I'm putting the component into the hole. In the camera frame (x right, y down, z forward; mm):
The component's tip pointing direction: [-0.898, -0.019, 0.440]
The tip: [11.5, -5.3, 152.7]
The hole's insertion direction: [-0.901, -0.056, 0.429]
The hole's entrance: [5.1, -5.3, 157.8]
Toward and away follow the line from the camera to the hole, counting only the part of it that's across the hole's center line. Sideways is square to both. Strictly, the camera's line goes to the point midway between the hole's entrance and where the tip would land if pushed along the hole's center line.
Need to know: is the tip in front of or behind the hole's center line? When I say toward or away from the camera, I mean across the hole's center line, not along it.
In front
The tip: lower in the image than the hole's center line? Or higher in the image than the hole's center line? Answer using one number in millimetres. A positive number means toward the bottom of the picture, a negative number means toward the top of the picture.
0
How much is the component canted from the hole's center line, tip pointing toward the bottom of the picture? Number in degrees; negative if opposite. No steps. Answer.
2
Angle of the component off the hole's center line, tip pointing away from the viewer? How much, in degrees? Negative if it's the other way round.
1
